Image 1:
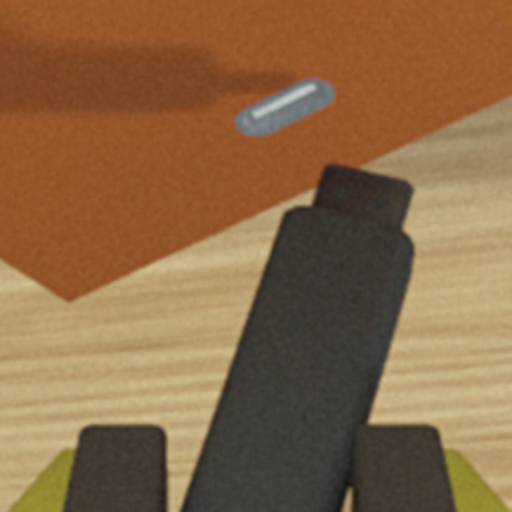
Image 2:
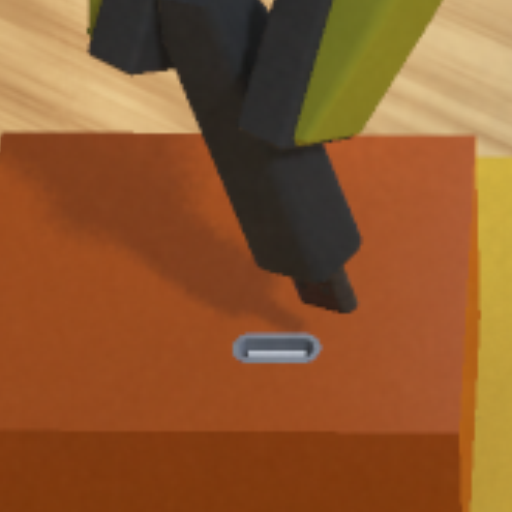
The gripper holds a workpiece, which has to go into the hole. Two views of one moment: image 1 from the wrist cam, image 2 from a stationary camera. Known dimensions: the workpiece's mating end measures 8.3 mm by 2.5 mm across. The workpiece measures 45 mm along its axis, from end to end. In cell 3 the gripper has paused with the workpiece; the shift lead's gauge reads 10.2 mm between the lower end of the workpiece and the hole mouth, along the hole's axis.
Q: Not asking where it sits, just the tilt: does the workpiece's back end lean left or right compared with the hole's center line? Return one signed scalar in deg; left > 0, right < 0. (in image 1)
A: 20

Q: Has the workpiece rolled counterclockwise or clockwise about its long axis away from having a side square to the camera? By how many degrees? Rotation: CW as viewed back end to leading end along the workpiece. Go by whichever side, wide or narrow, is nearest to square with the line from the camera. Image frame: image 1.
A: 7° counterclockwise

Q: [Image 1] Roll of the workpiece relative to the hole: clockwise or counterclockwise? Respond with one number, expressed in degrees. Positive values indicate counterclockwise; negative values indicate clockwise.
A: -35

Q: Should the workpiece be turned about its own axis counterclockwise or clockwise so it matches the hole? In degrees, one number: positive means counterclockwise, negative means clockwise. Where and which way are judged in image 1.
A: 35

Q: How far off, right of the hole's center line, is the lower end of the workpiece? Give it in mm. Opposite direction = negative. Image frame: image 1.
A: 7

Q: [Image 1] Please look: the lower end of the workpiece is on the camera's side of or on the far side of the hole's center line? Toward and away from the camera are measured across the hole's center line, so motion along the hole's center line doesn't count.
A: camera's side

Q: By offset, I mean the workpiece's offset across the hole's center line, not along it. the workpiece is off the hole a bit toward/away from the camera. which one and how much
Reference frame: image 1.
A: toward, 2 mm

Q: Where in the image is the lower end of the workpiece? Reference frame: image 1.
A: (369, 178)

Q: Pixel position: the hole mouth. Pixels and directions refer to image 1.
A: (284, 107)

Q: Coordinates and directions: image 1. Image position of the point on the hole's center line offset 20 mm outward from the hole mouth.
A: (302, 289)

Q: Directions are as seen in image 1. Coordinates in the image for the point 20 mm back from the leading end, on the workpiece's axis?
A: (308, 367)

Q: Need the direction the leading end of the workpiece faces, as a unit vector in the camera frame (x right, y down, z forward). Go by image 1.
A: [0.28, -0.82, 0.51]

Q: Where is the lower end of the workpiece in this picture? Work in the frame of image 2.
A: (330, 303)

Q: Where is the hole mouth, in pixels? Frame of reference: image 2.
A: (276, 348)

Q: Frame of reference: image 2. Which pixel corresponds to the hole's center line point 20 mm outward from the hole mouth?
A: (267, 231)

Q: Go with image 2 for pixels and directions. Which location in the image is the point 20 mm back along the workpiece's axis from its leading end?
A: (273, 164)

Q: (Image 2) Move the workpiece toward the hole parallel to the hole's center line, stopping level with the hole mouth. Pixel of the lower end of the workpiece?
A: (333, 362)

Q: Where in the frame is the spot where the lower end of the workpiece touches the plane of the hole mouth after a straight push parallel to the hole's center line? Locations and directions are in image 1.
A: (357, 88)
